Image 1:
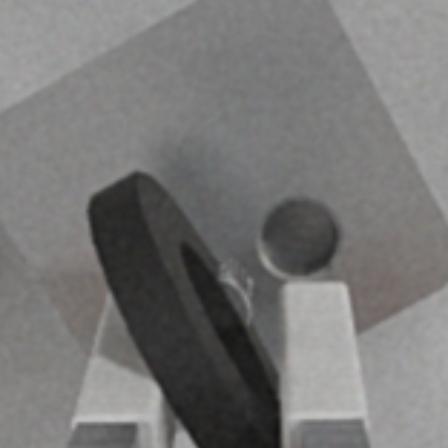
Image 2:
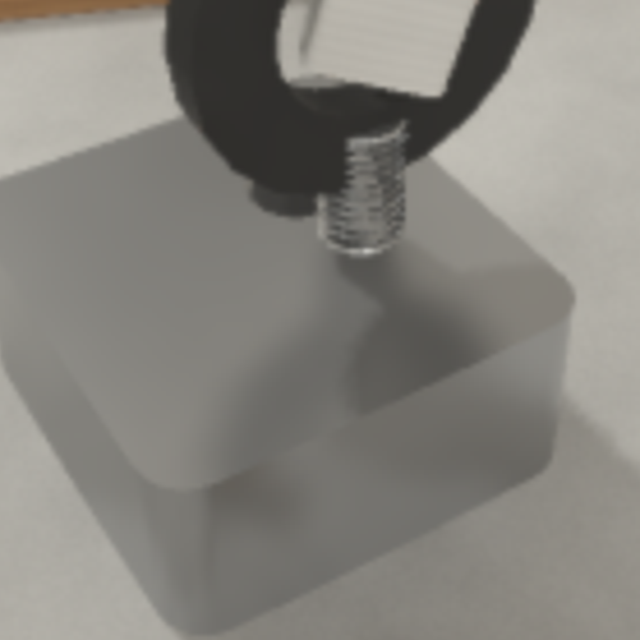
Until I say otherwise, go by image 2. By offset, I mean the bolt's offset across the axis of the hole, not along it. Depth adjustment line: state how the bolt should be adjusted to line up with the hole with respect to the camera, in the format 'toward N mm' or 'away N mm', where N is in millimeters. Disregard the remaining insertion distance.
away 11.5 mm

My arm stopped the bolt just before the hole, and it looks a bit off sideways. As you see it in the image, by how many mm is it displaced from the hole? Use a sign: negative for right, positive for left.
-7.2 mm

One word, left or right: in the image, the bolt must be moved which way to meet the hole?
left
